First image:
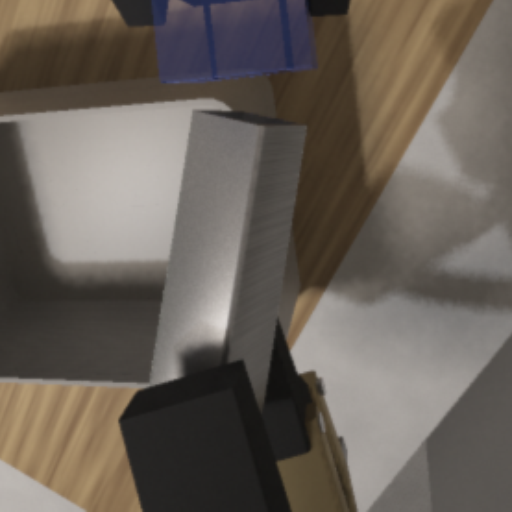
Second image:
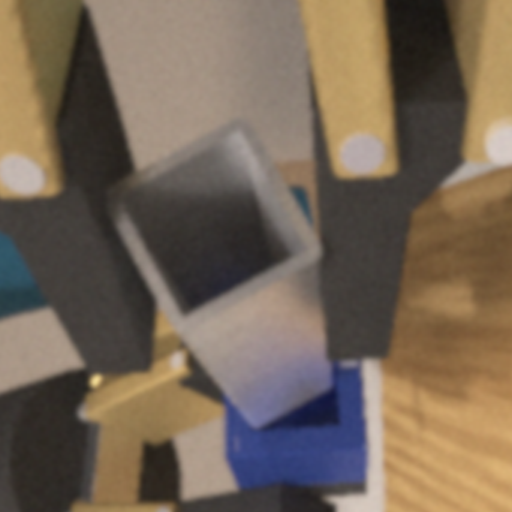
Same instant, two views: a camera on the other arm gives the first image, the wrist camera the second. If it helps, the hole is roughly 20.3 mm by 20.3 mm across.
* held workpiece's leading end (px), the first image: [251, 117]
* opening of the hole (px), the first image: [249, 75]
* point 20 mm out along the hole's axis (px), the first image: [258, 158]
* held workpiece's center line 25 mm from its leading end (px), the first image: [234, 224]
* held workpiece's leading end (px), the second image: [272, 368]
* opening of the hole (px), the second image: [294, 388]
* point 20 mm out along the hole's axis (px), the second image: [287, 344]
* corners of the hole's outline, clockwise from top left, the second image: [249, 351], [335, 346], [340, 425], [250, 431]
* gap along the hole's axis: 10 mm
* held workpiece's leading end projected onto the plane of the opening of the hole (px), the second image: [276, 388]
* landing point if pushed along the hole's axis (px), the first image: [246, 75]

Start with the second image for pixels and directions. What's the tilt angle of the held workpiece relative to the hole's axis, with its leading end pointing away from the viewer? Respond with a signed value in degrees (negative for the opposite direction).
15.2

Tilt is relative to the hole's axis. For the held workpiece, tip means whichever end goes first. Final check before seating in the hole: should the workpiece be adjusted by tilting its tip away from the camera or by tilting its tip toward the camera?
It should be adjusted by tilting its tip 15.2° toward the camera.

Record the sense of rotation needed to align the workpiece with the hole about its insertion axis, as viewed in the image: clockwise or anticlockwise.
clockwise

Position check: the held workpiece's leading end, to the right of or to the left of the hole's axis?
left

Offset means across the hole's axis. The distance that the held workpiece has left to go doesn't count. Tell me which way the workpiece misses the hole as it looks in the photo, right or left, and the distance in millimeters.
Left, 4 millimeters

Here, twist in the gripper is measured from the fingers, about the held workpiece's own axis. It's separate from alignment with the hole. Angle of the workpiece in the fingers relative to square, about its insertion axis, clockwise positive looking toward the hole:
-25.7°

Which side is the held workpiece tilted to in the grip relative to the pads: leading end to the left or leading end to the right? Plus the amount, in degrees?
0.5 deg right

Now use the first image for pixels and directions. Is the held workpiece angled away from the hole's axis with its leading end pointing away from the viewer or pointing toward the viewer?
toward
